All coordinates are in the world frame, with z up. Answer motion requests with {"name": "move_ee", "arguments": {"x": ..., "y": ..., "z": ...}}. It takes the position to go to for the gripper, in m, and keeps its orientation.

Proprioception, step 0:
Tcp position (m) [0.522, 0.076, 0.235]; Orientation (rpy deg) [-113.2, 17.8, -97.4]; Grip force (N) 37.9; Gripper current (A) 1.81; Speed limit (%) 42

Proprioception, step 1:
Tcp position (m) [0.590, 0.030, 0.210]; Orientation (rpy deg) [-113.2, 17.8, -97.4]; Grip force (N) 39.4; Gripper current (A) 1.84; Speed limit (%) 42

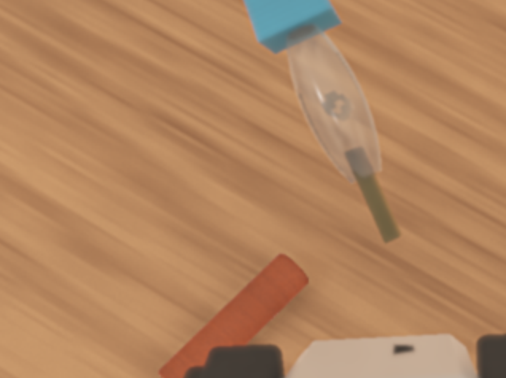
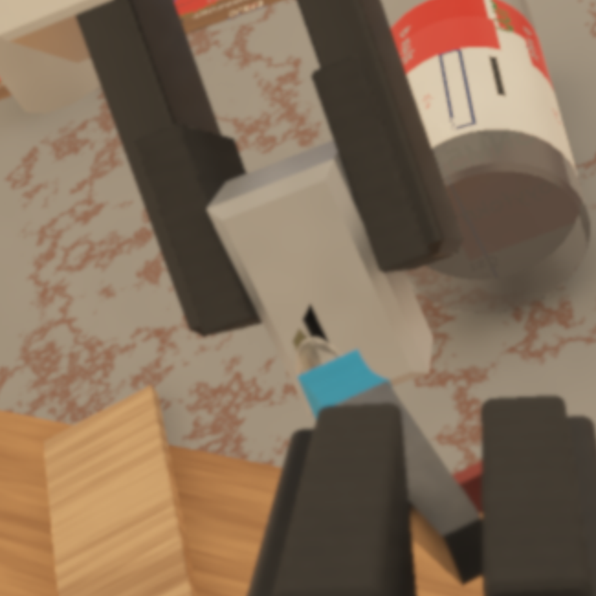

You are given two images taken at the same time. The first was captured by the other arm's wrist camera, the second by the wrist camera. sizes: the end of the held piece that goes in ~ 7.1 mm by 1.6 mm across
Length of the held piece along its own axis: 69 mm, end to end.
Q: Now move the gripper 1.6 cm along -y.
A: {"name": "move_ee", "arguments": {"x": 0.590, "y": 0.014, "z": 0.210}}
